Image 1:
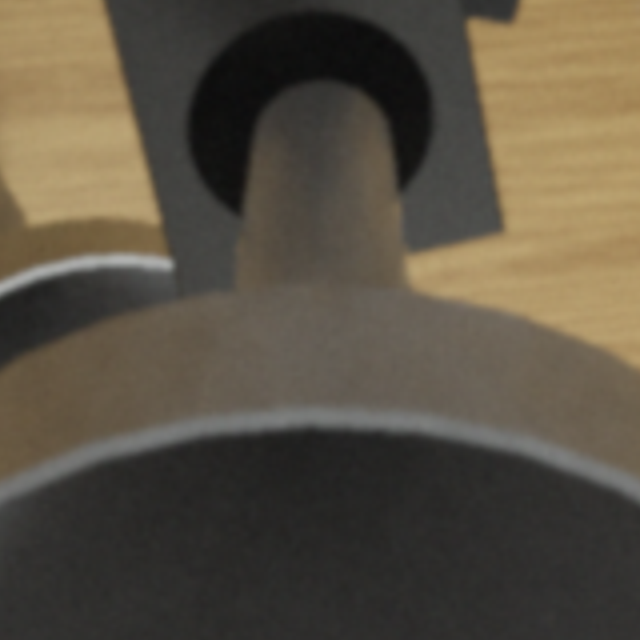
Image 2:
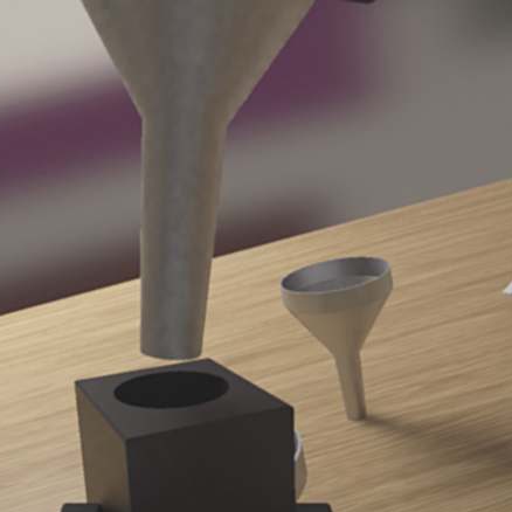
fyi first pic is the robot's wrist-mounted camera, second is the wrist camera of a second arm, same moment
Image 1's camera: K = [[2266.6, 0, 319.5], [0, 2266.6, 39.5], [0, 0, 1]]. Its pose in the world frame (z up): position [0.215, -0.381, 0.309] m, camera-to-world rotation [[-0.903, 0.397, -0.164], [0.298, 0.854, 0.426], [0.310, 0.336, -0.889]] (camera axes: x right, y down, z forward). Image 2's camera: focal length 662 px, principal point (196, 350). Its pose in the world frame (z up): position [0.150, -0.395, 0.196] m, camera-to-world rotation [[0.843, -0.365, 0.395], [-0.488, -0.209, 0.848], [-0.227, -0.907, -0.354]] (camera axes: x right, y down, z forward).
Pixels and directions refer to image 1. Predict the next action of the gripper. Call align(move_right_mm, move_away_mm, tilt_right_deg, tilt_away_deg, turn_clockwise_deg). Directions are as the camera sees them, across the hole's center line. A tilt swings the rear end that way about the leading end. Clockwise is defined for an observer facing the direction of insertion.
align(-0.4, 1.8, 7, 2, 0)
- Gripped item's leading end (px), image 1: (322, 143)
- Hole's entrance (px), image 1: (311, 124)
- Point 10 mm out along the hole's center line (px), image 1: (326, 183)
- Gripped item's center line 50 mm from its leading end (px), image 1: (322, 538)
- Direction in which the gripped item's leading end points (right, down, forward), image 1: [0.00, -0.40, 0.92]
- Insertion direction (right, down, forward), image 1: [-0.12, -0.41, 0.90]
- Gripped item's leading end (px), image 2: (170, 351)
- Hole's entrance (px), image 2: (171, 388)
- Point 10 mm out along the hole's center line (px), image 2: (167, 331)
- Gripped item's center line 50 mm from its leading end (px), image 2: (191, 21)
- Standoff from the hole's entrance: 7 mm
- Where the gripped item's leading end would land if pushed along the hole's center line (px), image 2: (173, 391)
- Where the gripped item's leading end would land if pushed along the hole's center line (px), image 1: (311, 103)
